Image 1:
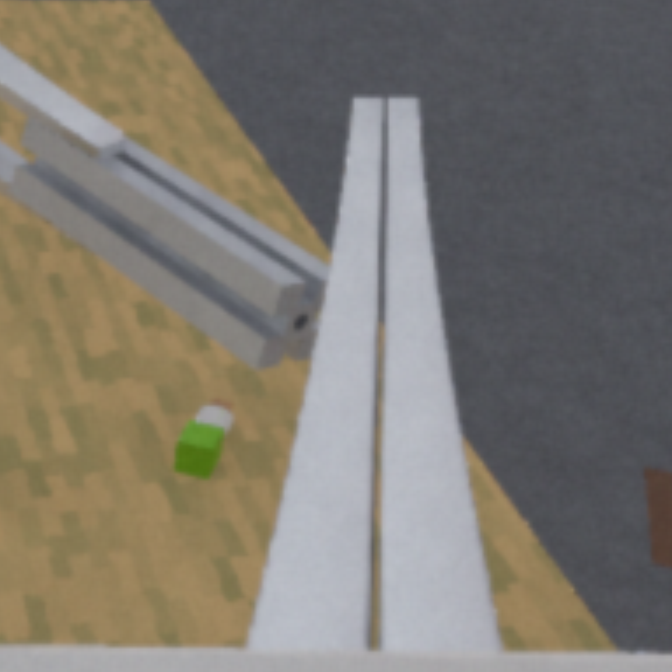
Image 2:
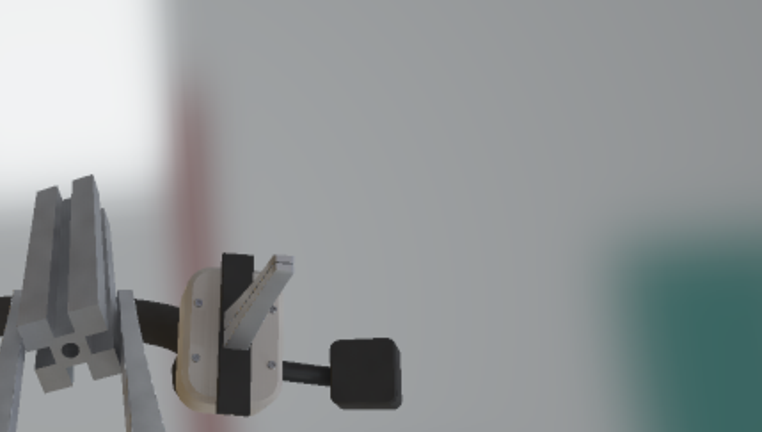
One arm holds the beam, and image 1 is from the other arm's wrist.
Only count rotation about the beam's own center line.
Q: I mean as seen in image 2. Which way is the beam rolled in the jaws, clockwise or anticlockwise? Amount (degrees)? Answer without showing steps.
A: Anticlockwise, 18°

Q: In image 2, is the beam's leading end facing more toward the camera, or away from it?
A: Away

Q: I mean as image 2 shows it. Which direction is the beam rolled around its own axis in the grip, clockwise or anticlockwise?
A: Anticlockwise
